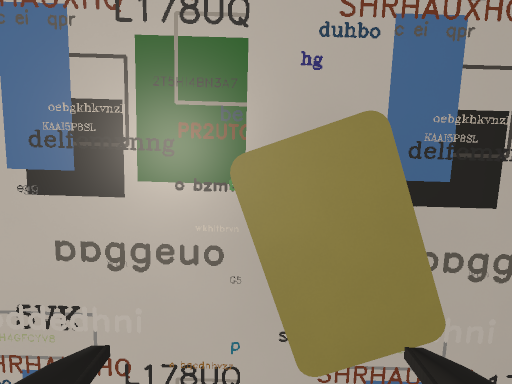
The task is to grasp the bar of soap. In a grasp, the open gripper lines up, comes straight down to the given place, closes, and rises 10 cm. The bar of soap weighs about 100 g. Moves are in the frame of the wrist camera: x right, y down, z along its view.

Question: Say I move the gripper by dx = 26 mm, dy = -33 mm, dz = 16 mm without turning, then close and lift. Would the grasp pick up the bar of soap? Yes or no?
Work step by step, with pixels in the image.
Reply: Open fingertips: (195, 245) and (449, 246)
Their height above the table: 13 mm
Way in: clear.
The fingers overlap it by 12 mm from their tips.
Width at the pads: 60 mm
Once gripped, the pads press on it about 20° from head-on.
Weight: about 100 g
Center of mass: (332, 241), 2 mm horizontally from the middle of where it's gripped
The pads can hold that.
Answer: Yes
